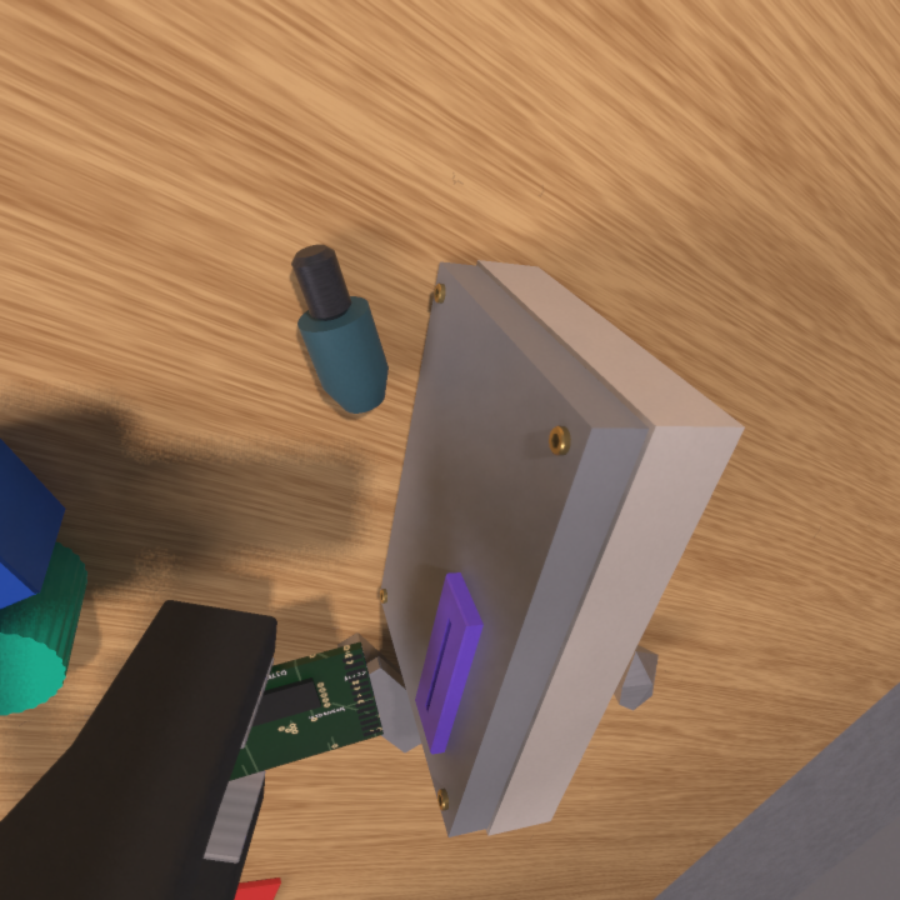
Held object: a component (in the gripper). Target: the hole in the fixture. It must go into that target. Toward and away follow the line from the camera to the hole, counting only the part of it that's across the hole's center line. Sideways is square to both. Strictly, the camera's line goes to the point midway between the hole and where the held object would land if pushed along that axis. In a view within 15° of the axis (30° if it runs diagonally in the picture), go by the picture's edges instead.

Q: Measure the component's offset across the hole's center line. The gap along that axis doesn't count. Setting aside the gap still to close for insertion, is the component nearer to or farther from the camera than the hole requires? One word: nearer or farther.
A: nearer
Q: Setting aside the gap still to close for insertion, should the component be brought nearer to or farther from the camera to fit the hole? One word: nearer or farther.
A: farther
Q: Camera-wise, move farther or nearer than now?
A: Farther
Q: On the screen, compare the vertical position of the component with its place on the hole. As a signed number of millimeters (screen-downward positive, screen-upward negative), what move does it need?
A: -2.8 mm
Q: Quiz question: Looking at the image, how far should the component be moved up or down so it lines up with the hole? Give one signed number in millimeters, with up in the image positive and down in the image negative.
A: +2.8 mm
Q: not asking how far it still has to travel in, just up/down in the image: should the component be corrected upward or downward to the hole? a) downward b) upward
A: b
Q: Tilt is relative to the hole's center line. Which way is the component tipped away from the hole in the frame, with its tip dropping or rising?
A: rising
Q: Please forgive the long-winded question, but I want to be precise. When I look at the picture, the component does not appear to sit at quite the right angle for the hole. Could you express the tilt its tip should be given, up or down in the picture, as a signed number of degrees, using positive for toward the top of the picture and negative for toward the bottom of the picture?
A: -8°
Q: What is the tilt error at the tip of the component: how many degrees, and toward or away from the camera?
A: 14° toward the camera
